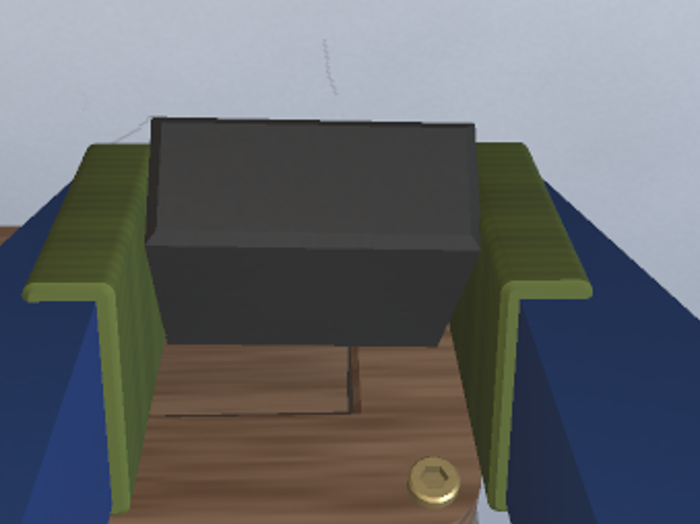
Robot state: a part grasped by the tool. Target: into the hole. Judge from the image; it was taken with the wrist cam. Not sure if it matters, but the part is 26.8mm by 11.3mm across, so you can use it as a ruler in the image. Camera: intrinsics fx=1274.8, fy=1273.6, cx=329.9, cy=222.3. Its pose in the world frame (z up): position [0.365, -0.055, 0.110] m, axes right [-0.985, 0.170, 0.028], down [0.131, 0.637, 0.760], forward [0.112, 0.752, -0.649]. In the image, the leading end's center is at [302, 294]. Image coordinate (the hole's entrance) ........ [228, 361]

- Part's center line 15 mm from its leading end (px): [308, 241]
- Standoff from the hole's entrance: 0.0190 m
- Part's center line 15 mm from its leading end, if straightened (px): [301, 196]
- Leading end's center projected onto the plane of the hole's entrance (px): [303, 396]
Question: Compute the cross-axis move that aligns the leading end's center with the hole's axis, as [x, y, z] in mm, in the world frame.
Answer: [8.5, -1.6, -4.9]
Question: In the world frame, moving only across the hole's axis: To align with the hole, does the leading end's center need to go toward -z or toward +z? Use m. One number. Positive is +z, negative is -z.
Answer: -0.0049
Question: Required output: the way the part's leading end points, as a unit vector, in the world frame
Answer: [0.21, 0.93, -0.32]
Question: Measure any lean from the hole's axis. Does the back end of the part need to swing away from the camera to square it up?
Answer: Yes
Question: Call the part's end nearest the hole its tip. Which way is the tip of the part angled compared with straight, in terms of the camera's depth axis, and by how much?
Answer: Away from the camera, 19°
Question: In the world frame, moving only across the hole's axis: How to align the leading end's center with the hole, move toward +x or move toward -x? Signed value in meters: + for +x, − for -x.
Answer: 0.0085
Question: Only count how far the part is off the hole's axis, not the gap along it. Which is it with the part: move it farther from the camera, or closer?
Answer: Move it farther from the camera, 5.3 mm.
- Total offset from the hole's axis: 0.0099 m
